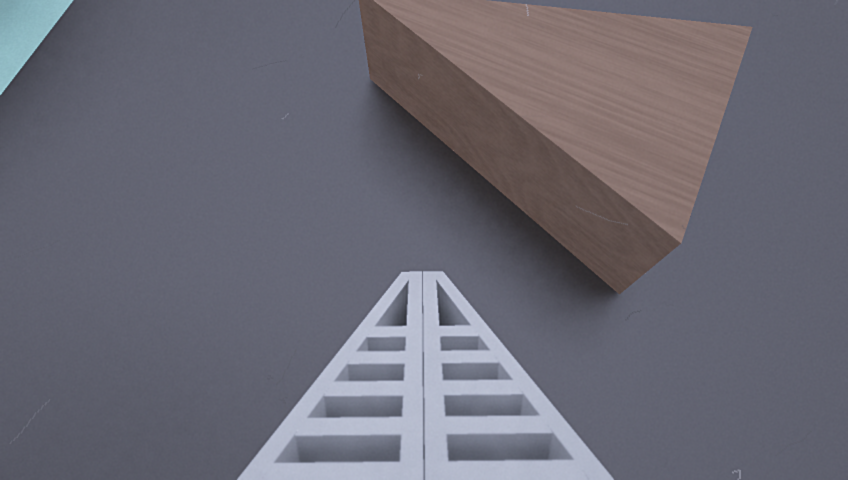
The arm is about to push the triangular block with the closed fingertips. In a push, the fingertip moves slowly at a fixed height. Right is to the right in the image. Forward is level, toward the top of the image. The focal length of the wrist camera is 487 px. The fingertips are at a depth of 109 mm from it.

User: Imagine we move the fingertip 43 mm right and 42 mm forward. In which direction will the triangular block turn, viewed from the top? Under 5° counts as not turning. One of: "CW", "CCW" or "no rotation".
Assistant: CCW
